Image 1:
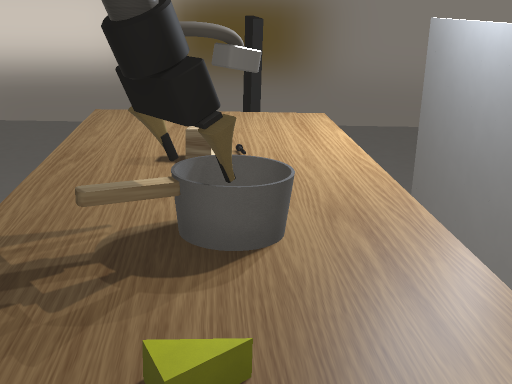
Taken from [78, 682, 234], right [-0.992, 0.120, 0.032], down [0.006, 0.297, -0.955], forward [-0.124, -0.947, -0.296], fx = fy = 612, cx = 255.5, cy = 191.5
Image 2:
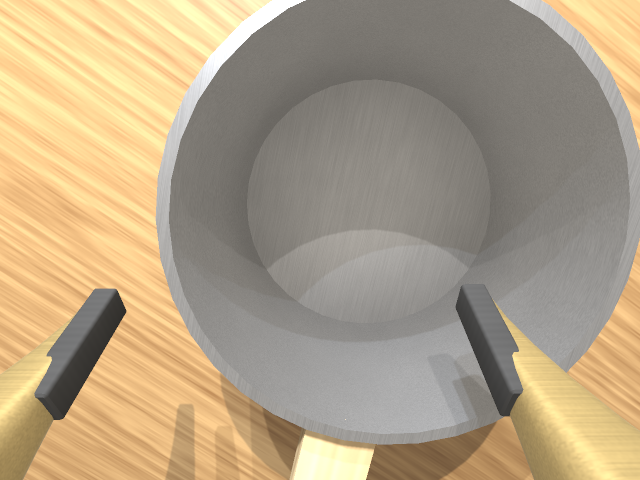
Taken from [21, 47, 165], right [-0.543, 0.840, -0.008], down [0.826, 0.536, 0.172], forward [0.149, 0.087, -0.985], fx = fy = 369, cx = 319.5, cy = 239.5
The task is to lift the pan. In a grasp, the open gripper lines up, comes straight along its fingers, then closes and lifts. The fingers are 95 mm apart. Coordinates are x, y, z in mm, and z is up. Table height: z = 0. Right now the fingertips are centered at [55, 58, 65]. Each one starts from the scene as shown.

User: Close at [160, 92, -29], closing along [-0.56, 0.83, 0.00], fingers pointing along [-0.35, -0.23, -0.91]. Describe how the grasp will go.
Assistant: A finger hits the table on the way in.

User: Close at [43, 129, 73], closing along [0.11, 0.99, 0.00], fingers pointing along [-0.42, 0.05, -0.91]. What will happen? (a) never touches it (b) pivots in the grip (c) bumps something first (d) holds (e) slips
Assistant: a

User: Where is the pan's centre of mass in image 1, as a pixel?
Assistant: [227, 207]

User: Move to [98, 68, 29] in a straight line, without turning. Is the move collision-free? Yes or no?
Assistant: No

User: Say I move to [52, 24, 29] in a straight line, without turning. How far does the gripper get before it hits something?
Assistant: All the way
